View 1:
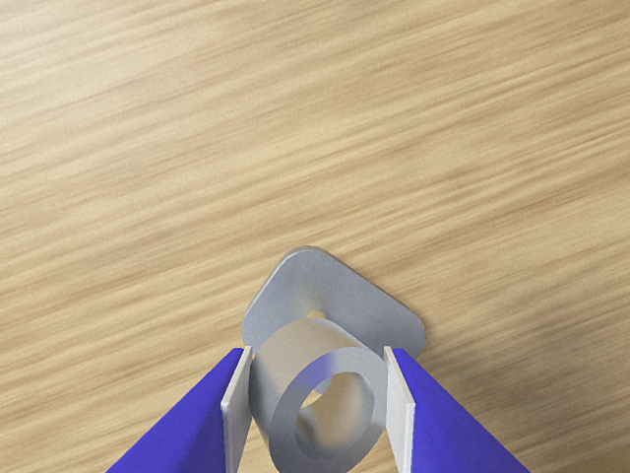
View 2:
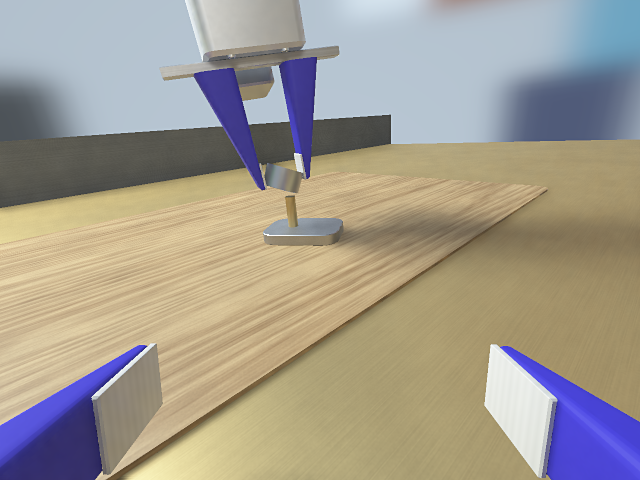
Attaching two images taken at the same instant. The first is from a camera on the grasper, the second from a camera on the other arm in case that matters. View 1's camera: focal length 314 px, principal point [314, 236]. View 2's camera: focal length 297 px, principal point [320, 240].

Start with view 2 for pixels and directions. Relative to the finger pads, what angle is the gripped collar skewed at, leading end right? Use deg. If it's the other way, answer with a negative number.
-28
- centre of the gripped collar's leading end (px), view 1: [302, 373]
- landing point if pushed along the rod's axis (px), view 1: [301, 357]
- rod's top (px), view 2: [289, 196]

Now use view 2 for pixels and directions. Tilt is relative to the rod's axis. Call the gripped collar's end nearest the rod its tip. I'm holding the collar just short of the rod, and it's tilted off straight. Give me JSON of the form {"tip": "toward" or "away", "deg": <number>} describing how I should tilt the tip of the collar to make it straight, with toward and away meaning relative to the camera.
{"tip": "away", "deg": 6}

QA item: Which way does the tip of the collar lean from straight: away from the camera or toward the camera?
The tip leans 6° toward the camera.
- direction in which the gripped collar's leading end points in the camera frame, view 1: [-0.46, -0.14, 0.88]
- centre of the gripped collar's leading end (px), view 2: [280, 188]

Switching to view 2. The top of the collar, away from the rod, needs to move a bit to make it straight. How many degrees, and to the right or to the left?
21° to the left

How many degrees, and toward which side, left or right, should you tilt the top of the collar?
21 degrees, left
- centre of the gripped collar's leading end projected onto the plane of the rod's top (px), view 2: [281, 197]
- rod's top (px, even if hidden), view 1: [325, 361]
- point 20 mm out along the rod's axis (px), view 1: [337, 418]
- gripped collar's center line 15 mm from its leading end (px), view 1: [335, 413]

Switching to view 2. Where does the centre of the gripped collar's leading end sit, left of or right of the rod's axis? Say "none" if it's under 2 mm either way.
left

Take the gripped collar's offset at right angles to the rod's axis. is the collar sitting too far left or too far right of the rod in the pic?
too far left
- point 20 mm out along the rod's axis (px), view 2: [286, 170]

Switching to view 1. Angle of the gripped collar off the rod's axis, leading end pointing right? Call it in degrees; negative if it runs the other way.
-22

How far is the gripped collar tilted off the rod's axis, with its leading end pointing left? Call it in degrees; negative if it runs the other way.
22

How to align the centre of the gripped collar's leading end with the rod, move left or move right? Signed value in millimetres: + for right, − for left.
5.9

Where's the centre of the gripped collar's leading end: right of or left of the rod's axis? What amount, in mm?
left, 5.9 mm
